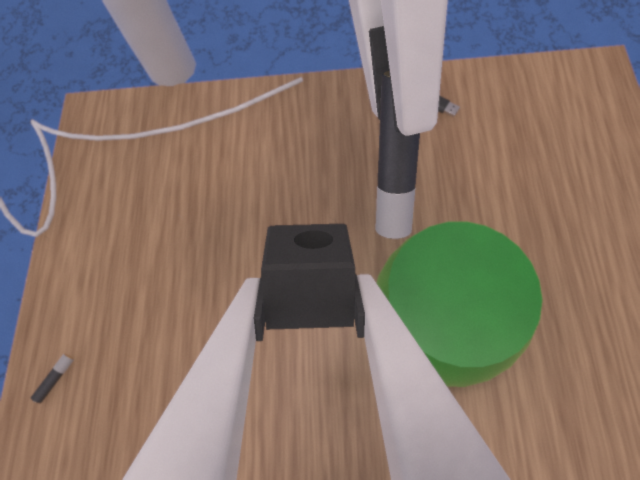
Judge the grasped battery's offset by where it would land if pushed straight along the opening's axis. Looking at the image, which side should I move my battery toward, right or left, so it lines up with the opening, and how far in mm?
Left, 24.0 mm
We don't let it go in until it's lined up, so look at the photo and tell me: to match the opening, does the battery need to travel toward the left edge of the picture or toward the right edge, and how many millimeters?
Toward the left edge, 24.0 mm
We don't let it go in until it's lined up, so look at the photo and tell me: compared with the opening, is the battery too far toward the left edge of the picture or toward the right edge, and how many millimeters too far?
Toward the right edge, 24.0 mm
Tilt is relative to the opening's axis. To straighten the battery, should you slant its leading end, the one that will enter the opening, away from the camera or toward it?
toward
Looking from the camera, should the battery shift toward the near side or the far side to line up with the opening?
Far side
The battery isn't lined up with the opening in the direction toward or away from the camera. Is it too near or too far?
Too near
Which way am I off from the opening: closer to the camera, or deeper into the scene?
Closer to the camera.
